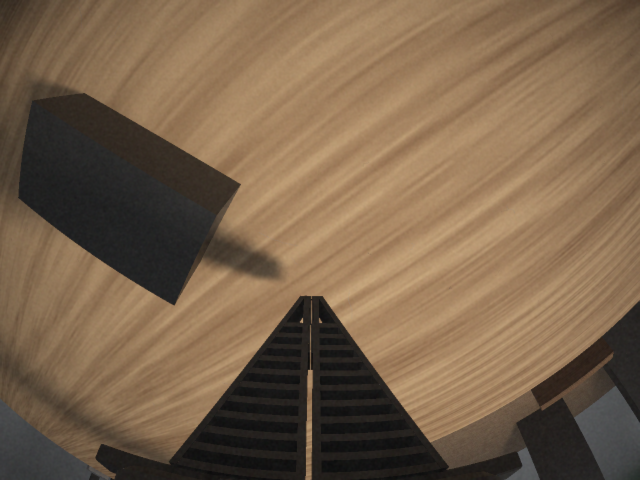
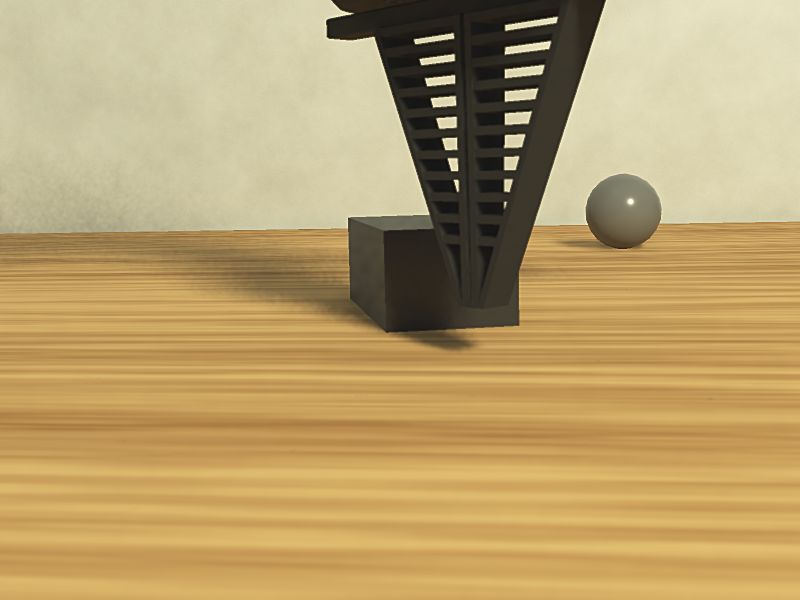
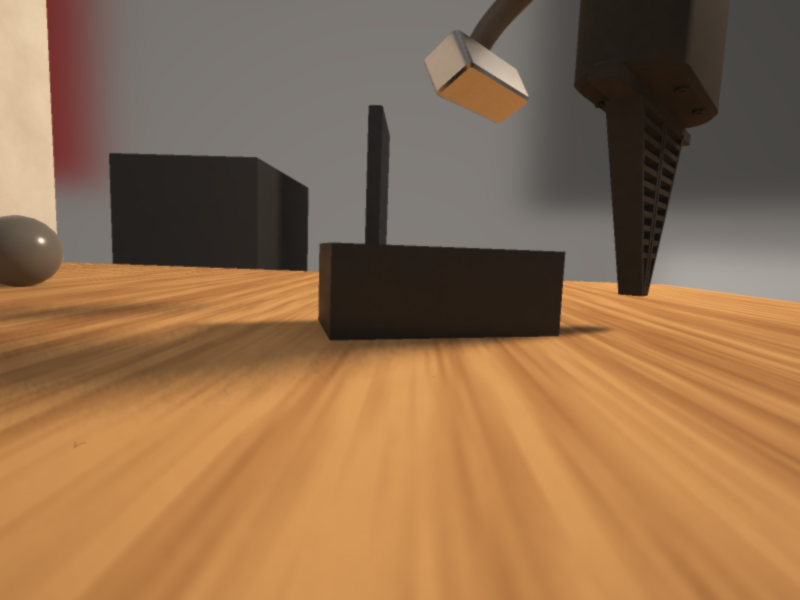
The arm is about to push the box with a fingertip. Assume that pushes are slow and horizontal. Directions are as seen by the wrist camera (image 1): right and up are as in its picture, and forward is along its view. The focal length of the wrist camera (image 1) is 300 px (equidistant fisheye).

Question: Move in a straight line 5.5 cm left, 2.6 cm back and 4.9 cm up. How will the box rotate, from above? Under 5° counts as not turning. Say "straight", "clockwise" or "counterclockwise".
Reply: counterclockwise

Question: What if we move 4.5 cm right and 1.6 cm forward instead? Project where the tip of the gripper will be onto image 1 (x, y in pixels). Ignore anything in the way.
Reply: (403, 296)
